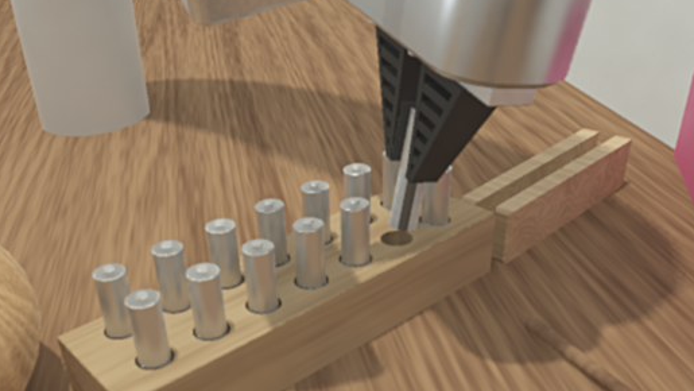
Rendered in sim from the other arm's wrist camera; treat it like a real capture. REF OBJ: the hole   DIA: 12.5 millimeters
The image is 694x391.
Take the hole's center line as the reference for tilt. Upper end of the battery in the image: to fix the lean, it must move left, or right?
left
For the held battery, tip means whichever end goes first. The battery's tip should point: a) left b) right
b
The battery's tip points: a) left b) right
a
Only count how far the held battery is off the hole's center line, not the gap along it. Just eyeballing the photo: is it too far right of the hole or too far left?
It's too far right.
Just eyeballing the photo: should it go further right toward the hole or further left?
It should go further left.
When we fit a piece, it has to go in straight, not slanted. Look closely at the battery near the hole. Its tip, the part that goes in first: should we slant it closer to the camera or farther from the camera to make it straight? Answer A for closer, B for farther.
B
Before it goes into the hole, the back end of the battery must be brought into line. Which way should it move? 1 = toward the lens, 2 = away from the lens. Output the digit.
1
